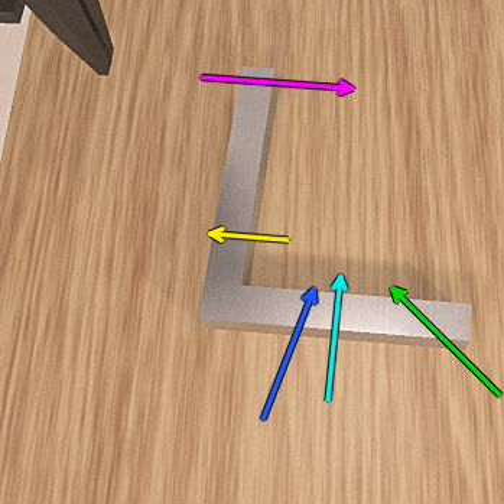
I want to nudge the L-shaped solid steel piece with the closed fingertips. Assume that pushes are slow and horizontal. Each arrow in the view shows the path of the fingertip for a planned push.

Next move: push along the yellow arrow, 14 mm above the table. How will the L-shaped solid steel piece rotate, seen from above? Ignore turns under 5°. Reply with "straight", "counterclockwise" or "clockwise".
straight
